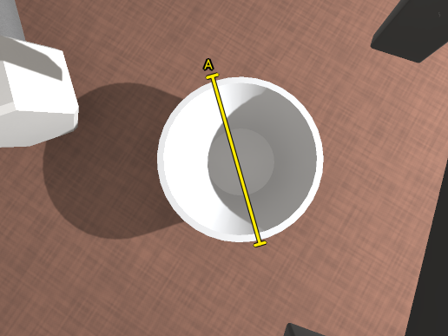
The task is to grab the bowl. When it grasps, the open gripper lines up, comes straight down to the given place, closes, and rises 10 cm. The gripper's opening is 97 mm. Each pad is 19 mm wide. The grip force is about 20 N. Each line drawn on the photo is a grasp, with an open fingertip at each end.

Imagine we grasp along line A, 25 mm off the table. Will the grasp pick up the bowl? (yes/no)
yes
